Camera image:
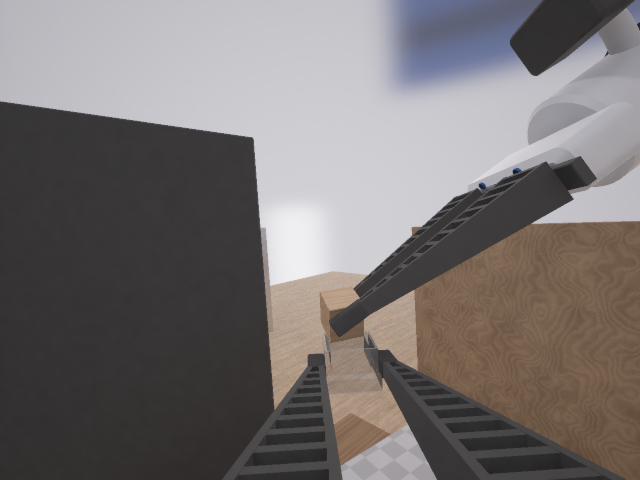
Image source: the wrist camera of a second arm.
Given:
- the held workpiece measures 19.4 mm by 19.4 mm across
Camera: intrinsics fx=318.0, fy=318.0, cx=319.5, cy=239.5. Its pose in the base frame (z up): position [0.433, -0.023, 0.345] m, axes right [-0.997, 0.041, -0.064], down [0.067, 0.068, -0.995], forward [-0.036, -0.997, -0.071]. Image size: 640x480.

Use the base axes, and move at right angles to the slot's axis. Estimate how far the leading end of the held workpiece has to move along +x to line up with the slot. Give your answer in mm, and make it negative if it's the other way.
-3.2
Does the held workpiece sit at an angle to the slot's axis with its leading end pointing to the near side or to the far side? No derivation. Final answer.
Far side
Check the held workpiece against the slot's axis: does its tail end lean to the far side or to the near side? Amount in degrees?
18.6° to the near side
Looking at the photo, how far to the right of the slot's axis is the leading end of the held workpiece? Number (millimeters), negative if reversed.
-3.5
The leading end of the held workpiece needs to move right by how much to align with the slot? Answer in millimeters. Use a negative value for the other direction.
3.5
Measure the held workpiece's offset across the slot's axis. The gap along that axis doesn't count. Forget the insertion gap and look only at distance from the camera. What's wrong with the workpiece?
Too far from the camera.
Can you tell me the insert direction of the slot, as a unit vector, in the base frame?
[0.02, 0.00, -1.00]
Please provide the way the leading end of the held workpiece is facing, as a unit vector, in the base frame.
[0.01, -0.32, -0.95]
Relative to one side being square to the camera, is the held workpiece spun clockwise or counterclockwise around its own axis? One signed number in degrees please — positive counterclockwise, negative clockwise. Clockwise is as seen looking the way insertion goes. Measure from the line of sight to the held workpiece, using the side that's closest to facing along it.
18.5
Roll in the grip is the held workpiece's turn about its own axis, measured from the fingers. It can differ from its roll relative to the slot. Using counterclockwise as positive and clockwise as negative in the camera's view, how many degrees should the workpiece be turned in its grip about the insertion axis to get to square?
-12.1°
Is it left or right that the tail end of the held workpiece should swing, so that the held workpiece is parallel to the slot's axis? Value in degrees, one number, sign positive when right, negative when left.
-1.2
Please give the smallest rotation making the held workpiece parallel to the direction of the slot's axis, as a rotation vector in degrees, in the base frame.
[19, -1, 0]
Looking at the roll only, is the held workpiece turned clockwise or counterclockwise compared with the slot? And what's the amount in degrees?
12.3° counterclockwise
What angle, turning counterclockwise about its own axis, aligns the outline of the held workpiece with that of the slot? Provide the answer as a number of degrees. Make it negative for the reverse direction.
-12.3
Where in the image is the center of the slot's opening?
(348, 339)
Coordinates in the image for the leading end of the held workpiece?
(341, 329)
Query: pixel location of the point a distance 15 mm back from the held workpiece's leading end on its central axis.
(341, 307)
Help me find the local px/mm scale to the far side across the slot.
0.7
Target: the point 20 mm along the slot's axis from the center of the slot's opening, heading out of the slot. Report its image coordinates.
(346, 305)
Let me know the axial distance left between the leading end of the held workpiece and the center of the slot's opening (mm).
5.4
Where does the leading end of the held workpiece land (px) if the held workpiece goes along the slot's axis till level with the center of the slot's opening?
(341, 338)
